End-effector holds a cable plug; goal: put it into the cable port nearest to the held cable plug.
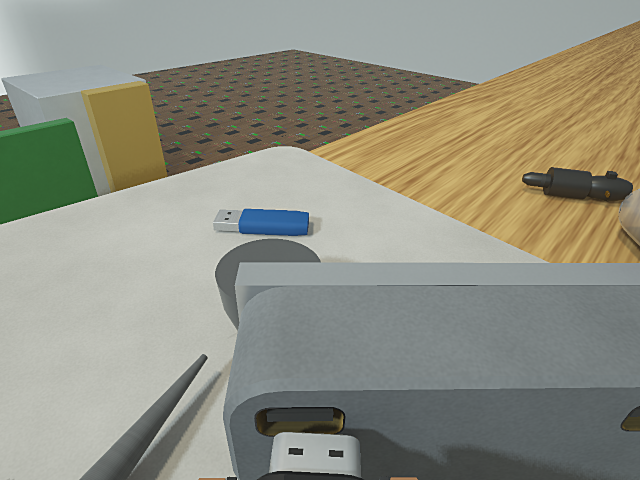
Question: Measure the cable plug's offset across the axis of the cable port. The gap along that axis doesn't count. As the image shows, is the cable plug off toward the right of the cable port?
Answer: Yes
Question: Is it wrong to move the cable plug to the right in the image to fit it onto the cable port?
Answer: Yes
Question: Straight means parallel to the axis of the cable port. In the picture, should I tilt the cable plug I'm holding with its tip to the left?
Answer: Yes
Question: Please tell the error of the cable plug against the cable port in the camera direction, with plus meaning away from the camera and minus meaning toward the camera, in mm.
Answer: +1.7 mm
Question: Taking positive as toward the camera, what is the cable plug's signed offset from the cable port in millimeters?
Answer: -1.7 mm
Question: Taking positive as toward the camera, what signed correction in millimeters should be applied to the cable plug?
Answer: +1.7 mm
